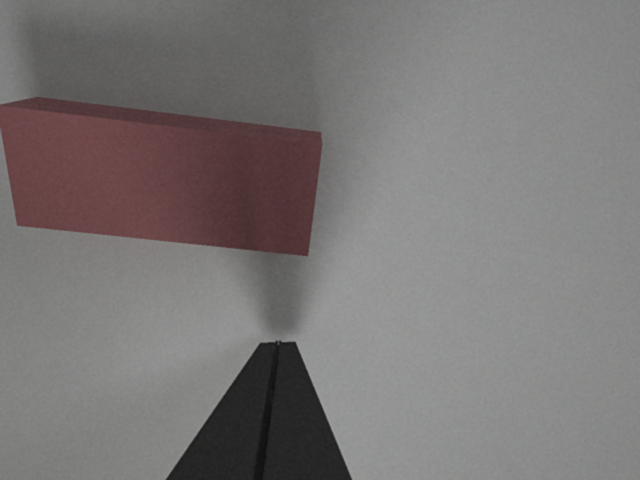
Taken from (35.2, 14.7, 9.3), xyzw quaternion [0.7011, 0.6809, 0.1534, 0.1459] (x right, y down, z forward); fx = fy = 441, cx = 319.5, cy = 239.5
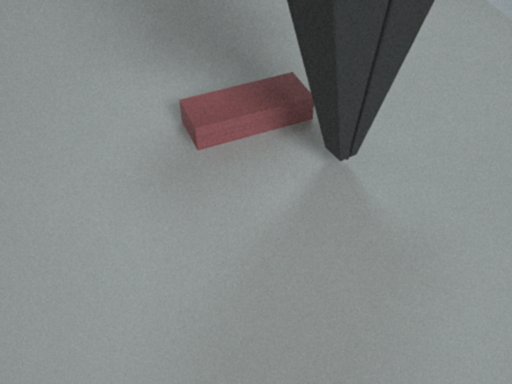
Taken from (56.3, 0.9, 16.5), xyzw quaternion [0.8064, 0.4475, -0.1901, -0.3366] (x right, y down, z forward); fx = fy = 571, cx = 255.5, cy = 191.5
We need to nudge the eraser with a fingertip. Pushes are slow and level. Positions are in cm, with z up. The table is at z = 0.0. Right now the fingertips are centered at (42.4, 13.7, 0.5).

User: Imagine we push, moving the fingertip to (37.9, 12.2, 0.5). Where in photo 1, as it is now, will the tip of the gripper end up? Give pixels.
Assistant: (193, 186)

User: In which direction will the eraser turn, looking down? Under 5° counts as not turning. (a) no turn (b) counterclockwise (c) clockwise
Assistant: b

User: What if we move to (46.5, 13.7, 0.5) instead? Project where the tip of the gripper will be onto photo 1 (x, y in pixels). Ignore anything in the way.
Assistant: (288, 471)

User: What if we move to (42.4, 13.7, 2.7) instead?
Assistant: (272, 426)
